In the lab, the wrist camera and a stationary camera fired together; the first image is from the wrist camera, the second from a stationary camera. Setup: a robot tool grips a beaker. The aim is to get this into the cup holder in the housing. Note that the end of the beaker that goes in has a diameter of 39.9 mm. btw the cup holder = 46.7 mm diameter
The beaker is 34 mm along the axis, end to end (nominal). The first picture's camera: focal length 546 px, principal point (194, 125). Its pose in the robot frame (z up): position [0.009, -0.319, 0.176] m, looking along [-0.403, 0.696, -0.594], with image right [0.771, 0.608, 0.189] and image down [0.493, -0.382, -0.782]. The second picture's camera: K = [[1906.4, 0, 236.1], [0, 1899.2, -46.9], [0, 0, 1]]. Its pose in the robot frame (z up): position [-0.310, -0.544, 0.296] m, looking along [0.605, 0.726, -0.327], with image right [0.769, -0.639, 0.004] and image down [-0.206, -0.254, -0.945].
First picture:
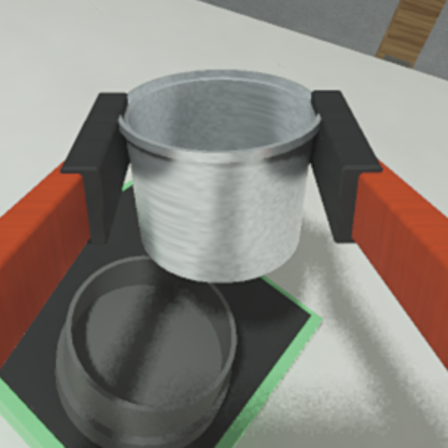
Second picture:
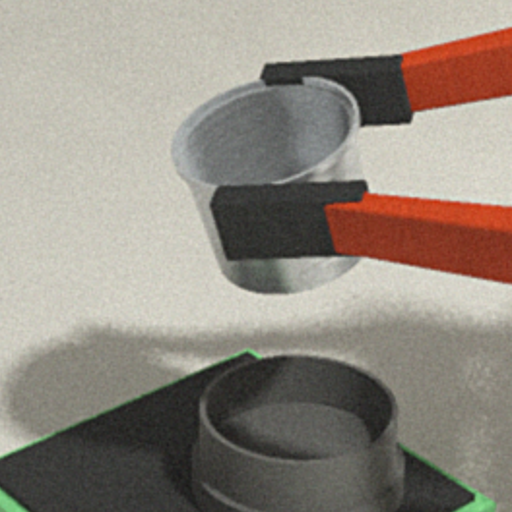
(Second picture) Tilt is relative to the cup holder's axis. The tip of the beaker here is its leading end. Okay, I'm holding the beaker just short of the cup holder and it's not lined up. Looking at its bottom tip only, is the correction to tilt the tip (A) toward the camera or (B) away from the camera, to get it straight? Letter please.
A
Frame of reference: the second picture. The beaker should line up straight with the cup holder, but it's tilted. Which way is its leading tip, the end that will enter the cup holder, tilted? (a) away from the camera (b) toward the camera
a
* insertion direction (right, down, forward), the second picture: [0.00, 0.94, 0.33]
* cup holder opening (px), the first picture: (153, 324)
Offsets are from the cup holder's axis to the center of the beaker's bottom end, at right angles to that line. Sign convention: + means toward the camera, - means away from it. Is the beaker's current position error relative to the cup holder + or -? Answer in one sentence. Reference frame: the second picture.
The error is -.
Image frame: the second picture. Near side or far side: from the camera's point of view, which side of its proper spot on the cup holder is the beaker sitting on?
Far side
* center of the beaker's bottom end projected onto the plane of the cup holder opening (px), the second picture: (293, 381)
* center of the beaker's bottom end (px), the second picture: (295, 241)
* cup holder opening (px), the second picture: (298, 406)
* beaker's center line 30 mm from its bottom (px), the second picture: (268, 144)
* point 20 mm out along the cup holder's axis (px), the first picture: (164, 282)
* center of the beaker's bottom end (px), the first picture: (219, 227)
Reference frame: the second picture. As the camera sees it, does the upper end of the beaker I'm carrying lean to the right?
No
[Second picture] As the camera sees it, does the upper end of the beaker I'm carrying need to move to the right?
Yes
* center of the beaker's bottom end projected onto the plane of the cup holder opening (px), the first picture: (190, 318)
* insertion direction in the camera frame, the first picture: [-0.19, 0.78, 0.59]
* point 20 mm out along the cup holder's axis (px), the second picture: (300, 336)
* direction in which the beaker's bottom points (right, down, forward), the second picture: [0.23, 0.85, 0.47]
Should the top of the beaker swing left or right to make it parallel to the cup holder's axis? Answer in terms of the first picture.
right
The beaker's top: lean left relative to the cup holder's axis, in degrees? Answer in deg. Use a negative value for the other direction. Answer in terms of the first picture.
14
